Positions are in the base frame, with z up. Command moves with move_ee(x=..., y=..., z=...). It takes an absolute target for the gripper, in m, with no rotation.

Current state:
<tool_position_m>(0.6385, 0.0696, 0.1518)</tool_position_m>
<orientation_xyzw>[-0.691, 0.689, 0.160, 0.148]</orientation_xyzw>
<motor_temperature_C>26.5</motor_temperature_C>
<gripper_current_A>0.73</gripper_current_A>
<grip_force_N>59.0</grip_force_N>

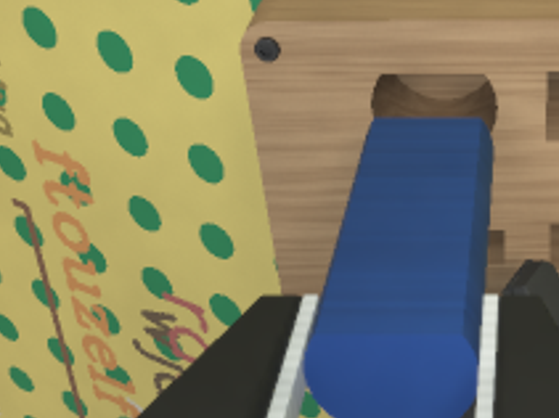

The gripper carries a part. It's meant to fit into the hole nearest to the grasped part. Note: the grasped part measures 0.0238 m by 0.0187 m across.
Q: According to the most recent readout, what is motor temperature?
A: 26.5 C
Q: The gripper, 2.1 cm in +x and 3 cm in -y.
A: move_ee(x=0.6595, y=0.0396, z=0.1518)
